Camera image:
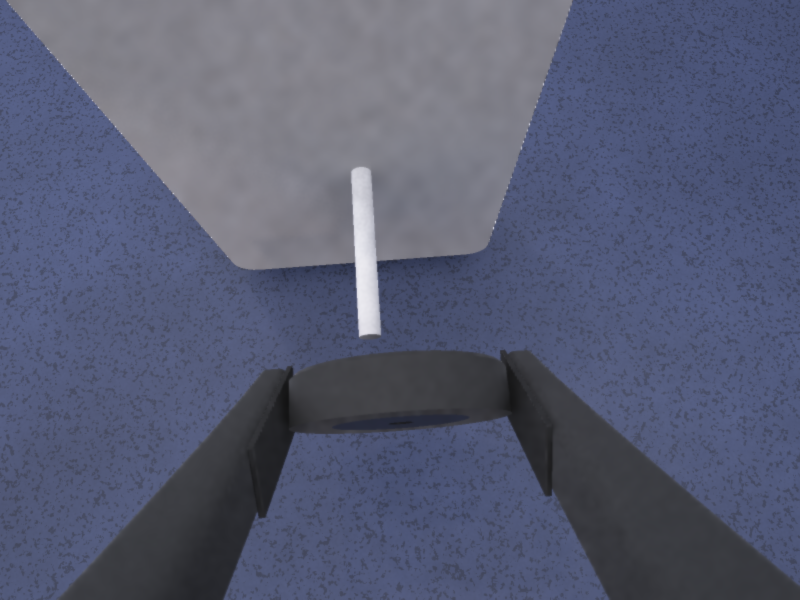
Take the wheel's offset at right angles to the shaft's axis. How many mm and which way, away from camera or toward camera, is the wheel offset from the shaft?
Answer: 2 mm away from the camera.
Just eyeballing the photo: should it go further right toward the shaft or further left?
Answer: It should go further left.
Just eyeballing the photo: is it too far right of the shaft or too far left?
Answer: It's too far right.
